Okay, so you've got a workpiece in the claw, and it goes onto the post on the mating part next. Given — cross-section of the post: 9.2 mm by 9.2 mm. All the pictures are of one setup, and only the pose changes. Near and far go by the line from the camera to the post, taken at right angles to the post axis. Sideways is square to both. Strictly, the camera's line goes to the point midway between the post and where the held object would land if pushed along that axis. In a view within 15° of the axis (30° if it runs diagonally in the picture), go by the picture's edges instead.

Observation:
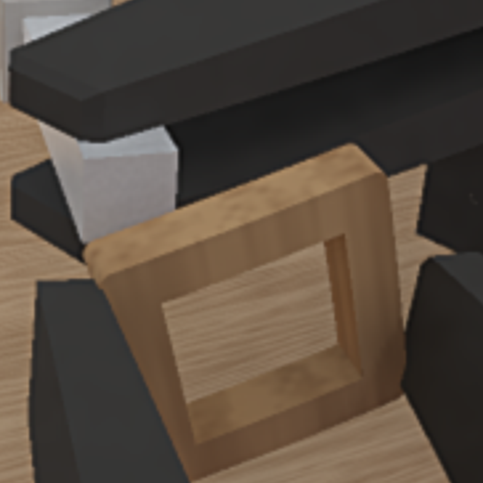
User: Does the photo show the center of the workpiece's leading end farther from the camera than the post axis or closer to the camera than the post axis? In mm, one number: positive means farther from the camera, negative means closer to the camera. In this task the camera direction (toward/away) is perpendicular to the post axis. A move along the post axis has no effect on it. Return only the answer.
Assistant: 13
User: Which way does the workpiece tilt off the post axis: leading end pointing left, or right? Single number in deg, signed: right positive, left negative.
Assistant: -3
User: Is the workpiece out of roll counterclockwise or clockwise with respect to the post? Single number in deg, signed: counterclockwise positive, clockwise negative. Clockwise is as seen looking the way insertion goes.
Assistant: 16
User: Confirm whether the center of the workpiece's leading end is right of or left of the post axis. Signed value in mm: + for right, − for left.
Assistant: 5
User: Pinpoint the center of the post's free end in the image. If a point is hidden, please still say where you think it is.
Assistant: (130, 198)
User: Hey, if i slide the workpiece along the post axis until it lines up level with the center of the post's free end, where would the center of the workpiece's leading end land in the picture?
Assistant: (226, 271)

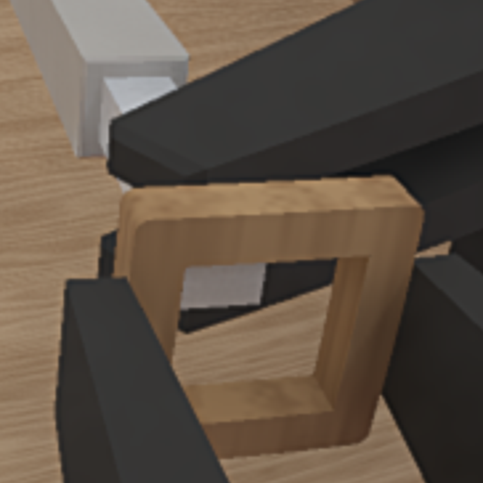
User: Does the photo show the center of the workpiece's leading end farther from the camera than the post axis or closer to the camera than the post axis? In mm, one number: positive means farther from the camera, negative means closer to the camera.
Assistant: 0
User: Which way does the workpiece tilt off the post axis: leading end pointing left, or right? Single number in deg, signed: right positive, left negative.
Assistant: 0
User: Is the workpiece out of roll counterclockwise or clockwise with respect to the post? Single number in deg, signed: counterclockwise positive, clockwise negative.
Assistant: 0
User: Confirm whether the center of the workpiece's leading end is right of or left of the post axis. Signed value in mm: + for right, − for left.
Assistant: 0
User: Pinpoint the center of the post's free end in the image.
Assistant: (224, 268)
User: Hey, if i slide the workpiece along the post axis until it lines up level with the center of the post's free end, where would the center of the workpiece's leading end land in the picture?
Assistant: (224, 268)

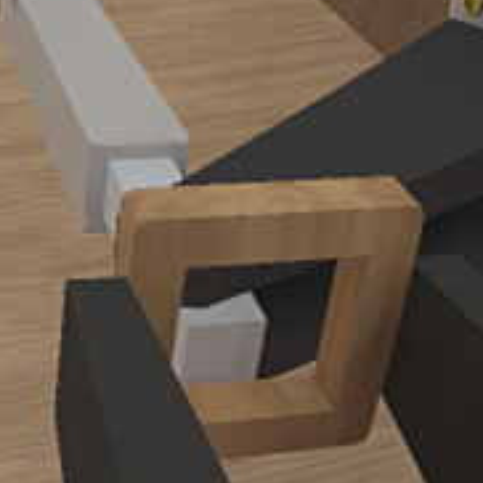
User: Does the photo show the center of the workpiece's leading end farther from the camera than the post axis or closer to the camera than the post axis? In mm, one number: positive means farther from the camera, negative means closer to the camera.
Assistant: -14
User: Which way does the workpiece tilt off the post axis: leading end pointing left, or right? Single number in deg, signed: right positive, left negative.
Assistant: 0
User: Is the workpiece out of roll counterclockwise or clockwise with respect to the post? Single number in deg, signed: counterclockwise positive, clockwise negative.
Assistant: 0
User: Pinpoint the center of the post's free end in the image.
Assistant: (221, 356)
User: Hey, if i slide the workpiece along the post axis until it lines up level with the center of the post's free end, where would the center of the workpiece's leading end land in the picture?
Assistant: (213, 251)

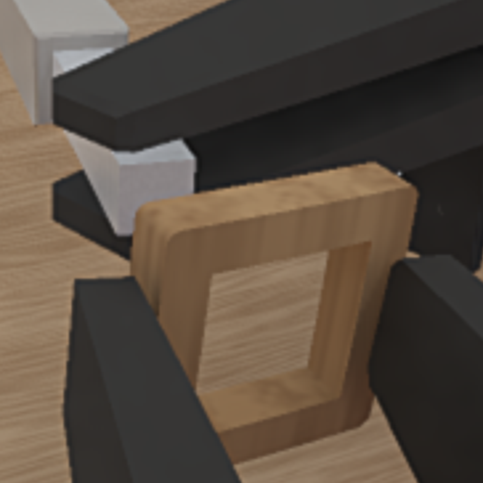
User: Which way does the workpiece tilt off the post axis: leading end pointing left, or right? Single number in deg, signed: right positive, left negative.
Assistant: -11
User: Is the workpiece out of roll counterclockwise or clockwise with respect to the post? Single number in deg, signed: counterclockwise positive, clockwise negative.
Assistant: -2
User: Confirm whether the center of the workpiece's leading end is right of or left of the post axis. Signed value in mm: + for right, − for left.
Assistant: 2
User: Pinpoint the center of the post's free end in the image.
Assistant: (156, 197)
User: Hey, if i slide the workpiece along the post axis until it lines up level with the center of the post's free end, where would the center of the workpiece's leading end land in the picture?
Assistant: (171, 190)

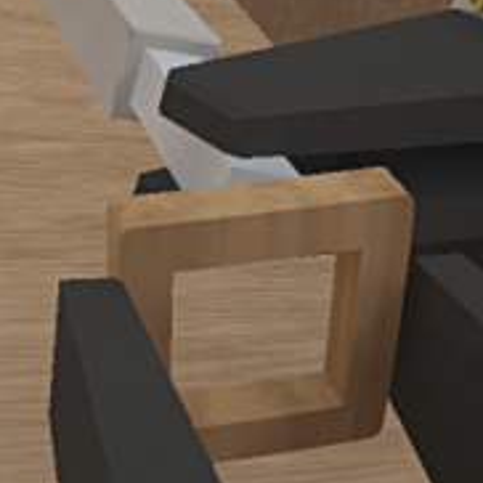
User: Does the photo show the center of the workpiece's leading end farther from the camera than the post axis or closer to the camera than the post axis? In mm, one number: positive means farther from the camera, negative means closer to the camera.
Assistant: -7
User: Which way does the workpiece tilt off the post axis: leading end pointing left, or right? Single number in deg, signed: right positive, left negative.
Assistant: 1
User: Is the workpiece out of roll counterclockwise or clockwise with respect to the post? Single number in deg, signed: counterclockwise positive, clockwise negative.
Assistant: 16
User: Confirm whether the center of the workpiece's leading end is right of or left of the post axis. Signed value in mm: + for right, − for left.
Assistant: -7
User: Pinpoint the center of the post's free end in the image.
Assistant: (255, 207)
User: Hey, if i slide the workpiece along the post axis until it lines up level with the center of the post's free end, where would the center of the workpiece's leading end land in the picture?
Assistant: (183, 198)

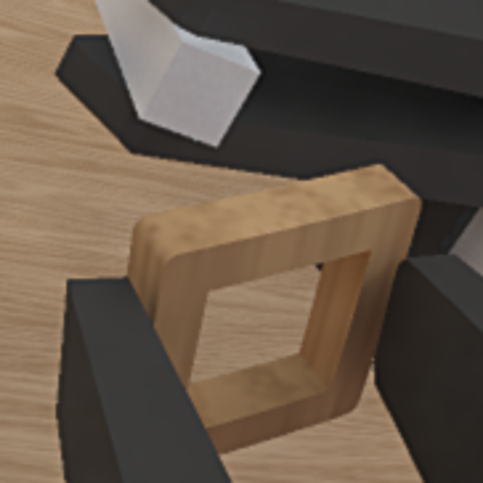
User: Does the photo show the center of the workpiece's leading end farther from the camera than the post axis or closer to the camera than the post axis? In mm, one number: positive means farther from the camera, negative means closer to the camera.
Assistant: 15
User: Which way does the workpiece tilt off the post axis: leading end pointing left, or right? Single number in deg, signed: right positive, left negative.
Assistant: -14
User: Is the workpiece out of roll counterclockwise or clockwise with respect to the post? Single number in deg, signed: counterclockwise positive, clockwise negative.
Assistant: 22
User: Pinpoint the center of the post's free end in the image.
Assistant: (200, 95)
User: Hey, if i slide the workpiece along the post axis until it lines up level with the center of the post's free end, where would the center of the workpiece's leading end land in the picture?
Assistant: (209, 220)

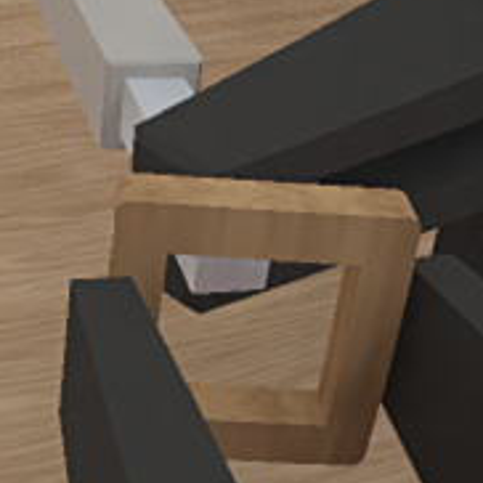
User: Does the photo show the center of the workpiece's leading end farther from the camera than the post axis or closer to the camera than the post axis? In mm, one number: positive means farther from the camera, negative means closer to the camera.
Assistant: -10
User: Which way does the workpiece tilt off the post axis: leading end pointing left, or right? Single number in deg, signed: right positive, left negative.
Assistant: 9
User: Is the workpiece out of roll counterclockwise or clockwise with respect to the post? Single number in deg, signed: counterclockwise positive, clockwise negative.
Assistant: 0
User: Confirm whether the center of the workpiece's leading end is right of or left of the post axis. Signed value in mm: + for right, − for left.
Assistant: -1
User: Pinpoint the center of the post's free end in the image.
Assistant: (234, 259)
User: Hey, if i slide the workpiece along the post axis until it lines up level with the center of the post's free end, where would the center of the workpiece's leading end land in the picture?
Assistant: (190, 200)

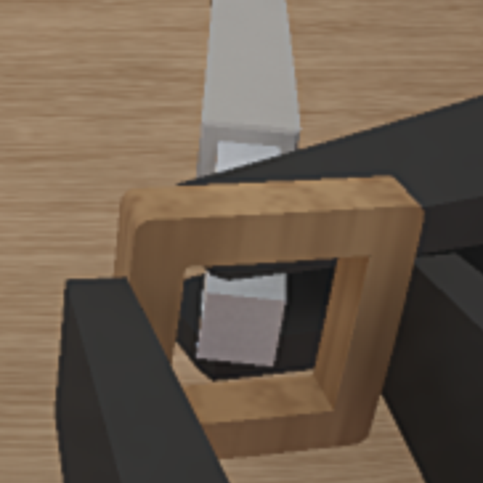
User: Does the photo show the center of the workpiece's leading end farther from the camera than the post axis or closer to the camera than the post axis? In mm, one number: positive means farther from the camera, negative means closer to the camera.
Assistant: -14
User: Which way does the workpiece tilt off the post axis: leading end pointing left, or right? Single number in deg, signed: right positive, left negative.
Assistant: -19
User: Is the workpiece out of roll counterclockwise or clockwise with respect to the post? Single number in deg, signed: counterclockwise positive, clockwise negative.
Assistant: -1
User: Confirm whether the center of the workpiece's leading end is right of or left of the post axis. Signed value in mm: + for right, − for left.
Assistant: 1
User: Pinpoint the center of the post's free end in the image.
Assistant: (240, 330)
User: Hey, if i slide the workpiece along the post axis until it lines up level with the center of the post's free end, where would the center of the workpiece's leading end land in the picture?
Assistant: (248, 227)
